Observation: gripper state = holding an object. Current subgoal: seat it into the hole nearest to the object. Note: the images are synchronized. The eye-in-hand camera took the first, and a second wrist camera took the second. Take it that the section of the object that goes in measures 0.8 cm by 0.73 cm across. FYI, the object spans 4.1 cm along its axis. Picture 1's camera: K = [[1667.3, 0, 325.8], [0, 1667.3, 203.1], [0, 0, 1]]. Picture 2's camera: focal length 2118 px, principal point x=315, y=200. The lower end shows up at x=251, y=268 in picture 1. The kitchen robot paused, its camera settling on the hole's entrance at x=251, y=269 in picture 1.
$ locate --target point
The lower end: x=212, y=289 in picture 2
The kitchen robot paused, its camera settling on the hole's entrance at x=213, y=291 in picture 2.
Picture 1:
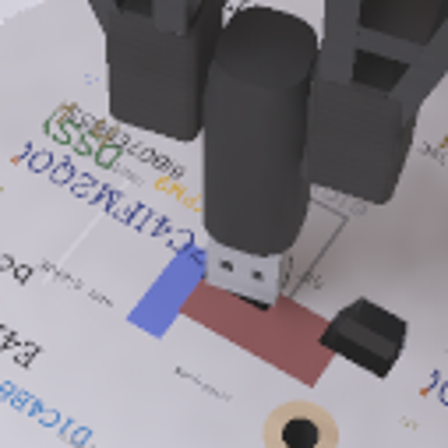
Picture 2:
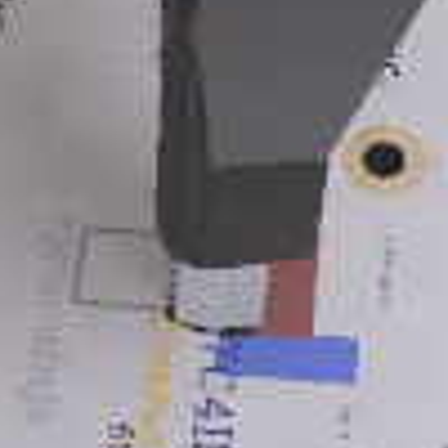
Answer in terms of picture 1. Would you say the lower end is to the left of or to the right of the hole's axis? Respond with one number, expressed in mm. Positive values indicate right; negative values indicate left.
0.0
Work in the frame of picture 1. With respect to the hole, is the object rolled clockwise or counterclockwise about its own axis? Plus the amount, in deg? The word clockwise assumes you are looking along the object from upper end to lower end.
12 deg counterclockwise
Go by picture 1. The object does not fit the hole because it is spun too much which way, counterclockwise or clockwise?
counterclockwise
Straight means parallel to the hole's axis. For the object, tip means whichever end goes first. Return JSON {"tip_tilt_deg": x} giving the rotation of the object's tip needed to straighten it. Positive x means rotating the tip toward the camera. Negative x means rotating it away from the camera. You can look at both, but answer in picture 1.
{"tip_tilt_deg": 3}
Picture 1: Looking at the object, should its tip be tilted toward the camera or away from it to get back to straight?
toward
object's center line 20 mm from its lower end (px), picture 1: x=258, y=172
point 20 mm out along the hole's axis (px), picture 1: x=262, y=166
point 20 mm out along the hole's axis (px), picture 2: x=212, y=167
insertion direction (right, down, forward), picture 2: [-0.04, 0.53, 0.85]
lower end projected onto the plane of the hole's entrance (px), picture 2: x=212, y=291
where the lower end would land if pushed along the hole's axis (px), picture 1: x=251, y=269
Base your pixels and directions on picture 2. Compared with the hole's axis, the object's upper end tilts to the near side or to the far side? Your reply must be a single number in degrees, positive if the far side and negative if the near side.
0
